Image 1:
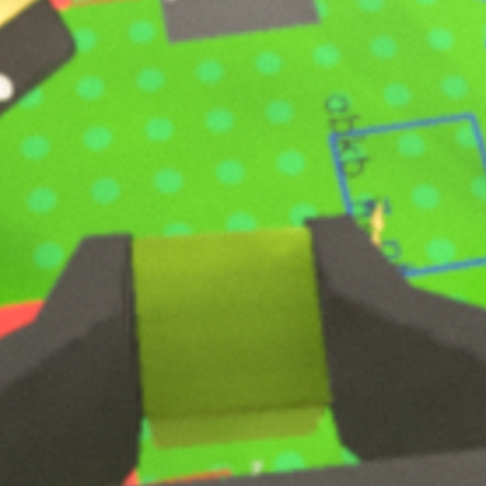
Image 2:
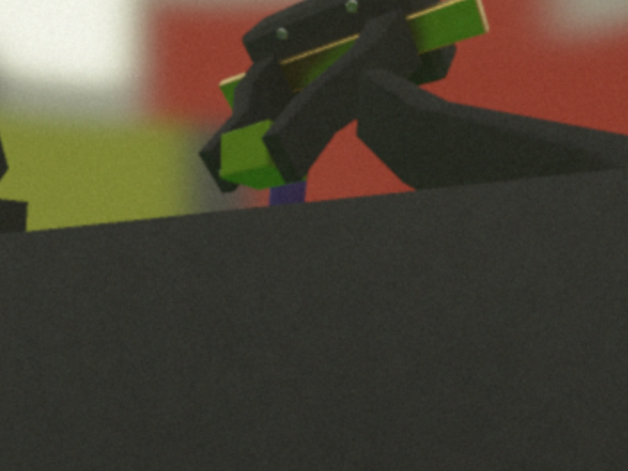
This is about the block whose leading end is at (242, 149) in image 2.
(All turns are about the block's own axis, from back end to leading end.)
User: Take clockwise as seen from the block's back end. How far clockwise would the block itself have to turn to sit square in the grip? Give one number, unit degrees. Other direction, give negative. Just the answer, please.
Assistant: -2.8
